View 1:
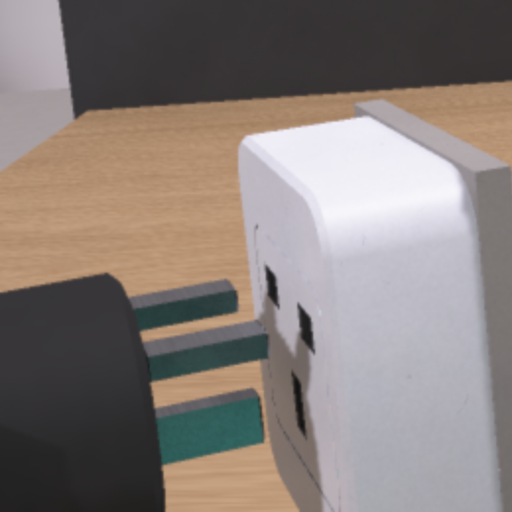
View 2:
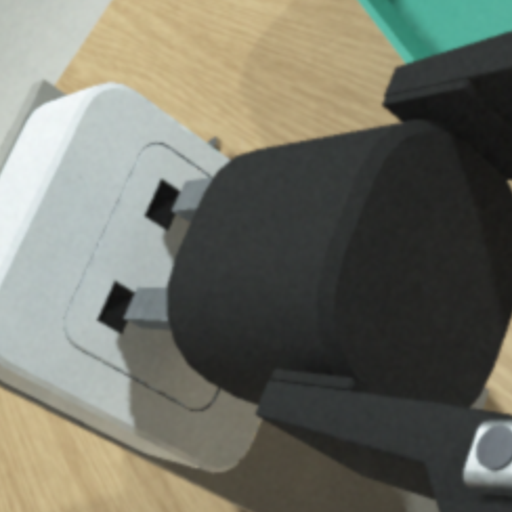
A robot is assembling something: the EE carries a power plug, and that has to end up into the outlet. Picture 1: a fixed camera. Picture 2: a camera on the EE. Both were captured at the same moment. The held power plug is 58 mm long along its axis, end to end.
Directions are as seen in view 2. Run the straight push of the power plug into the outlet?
Yes. It's lined up and straight, so push it straight in.
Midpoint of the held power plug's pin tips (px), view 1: (255, 371)
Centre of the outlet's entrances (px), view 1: (294, 361)
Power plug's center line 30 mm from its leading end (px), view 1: (69, 409)
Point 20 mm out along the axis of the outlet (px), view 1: (173, 386)
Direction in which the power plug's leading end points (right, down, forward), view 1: [0.96, -0.14, 0.26]
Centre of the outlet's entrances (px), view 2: (179, 279)
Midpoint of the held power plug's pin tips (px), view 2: (199, 278)
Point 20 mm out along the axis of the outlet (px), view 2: (241, 278)
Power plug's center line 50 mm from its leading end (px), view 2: (396, 276)
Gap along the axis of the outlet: 7 mm
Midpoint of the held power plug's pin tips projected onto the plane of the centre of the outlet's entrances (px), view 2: (180, 278)
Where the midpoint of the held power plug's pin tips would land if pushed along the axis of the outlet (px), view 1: (294, 362)
